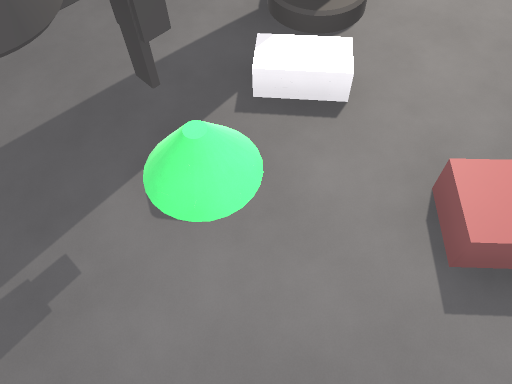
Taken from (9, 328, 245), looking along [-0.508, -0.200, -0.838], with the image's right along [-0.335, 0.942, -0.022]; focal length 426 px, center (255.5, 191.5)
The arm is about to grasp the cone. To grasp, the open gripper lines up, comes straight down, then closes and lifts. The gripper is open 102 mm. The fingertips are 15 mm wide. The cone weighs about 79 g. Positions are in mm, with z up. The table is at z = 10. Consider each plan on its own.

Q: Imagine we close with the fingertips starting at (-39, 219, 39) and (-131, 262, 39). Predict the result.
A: The fingers miss it, and close on air.

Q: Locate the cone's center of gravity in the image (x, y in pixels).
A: (200, 158)

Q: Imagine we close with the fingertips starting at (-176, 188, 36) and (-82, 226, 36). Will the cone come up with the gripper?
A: No.
